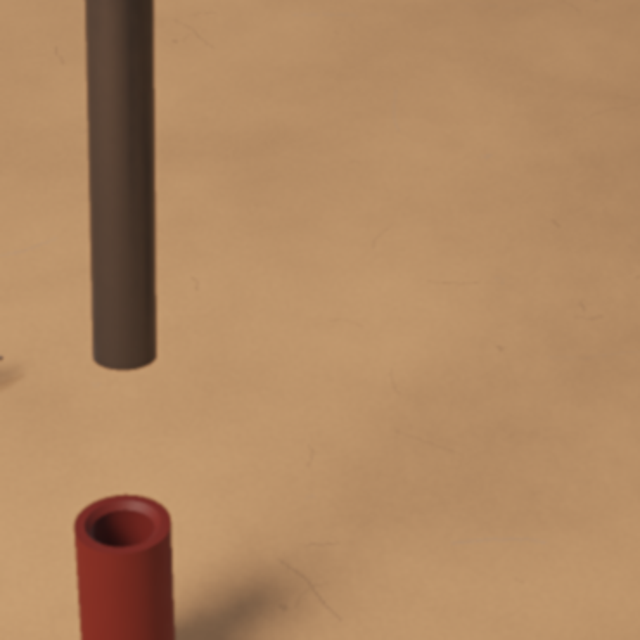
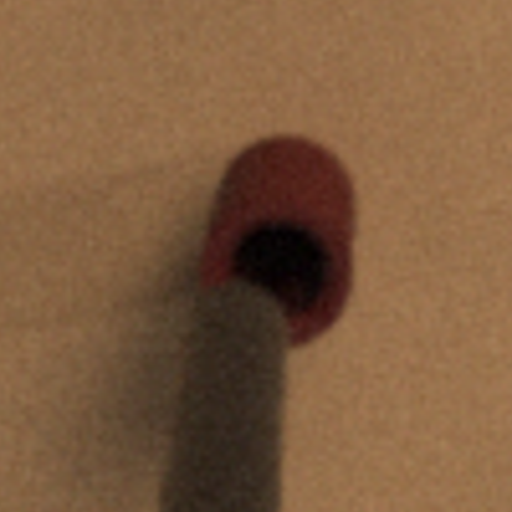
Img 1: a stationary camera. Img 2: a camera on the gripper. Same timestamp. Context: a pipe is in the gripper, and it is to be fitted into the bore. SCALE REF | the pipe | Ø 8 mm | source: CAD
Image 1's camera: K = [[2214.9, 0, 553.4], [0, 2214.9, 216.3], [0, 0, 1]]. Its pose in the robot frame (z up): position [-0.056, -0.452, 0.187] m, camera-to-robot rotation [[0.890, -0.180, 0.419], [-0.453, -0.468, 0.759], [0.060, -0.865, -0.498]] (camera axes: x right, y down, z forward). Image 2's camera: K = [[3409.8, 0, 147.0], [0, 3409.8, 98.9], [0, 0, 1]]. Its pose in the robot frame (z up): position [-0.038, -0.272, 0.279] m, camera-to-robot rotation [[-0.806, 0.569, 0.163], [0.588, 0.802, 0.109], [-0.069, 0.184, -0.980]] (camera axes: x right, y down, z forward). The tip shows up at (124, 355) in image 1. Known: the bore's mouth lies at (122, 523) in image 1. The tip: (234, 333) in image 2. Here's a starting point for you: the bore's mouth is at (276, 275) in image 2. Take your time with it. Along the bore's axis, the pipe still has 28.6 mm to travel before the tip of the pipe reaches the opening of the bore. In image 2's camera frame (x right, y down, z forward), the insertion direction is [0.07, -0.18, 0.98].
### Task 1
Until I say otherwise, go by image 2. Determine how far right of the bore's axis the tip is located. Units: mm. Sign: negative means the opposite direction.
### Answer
-2
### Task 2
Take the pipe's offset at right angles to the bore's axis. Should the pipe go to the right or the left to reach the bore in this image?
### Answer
The right
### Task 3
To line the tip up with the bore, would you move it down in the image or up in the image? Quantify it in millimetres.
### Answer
Down, 2 mm
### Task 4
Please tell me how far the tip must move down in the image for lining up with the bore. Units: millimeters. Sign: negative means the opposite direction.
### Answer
2
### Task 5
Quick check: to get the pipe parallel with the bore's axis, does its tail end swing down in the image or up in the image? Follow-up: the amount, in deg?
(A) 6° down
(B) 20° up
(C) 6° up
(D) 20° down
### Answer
C
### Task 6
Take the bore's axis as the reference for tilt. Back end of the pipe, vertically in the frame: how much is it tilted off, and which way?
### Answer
6°, down
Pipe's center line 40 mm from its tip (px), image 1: (120, 54)
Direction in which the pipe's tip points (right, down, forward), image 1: [-0.06, 0.91, 0.40]
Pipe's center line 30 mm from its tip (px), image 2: (220, 493)
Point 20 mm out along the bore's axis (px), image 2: (267, 336)
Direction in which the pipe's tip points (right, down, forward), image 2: [0.06, -0.29, 0.96]
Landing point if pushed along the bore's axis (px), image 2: (249, 246)
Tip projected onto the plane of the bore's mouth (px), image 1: (132, 537)
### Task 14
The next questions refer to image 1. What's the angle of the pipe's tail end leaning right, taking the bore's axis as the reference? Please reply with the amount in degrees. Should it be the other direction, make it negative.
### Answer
1
